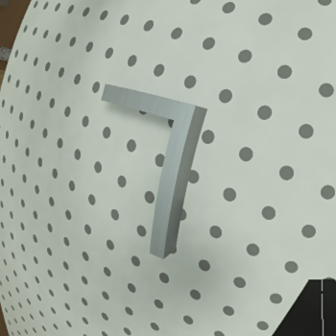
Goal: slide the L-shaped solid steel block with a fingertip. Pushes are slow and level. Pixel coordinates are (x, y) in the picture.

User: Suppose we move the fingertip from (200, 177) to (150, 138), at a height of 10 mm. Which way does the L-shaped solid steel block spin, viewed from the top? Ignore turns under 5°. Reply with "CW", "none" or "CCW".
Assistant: none
